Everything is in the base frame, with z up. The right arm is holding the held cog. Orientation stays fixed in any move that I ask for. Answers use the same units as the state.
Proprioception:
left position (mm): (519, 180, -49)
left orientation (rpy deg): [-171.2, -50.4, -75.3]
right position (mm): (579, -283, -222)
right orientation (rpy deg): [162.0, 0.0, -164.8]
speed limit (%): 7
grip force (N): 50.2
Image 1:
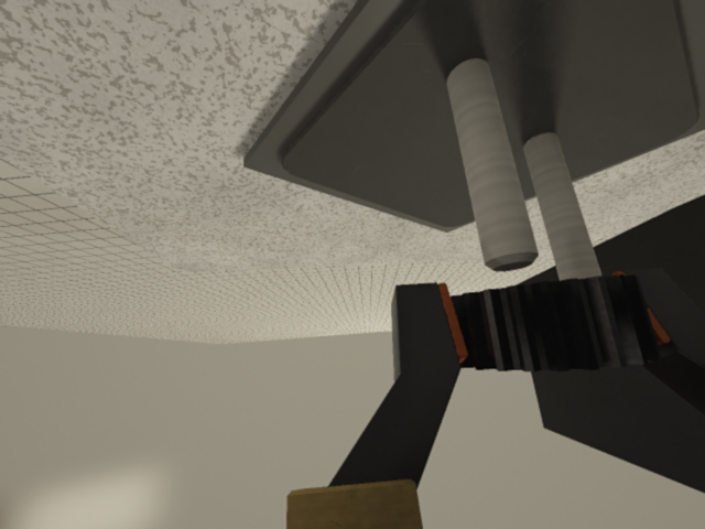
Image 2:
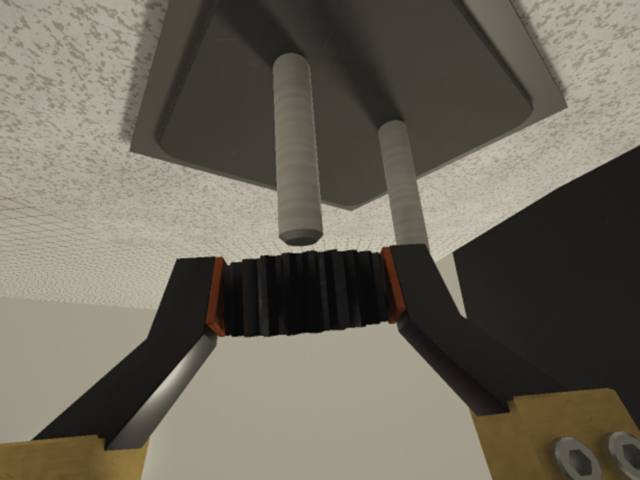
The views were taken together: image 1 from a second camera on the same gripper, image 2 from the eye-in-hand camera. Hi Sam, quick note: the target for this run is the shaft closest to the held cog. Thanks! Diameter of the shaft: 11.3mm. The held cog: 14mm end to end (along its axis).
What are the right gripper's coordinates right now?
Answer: (579, -283, -222)

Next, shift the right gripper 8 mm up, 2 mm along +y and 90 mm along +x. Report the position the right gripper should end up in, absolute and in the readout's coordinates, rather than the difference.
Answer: (669, -281, -214)
